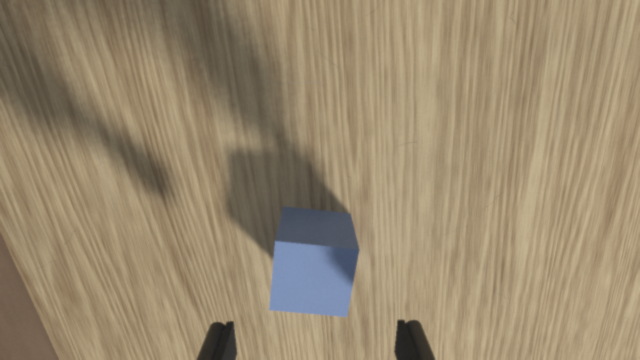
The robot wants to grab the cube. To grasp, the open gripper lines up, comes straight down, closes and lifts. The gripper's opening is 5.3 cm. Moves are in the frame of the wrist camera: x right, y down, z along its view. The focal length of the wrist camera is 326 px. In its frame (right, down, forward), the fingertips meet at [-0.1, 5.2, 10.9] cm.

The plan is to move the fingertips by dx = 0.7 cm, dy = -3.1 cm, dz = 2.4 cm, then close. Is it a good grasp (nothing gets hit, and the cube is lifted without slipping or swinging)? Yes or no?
Yes

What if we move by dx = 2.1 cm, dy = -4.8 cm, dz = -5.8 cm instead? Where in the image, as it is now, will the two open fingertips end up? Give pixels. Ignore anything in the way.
[277, 206] and [617, 204]
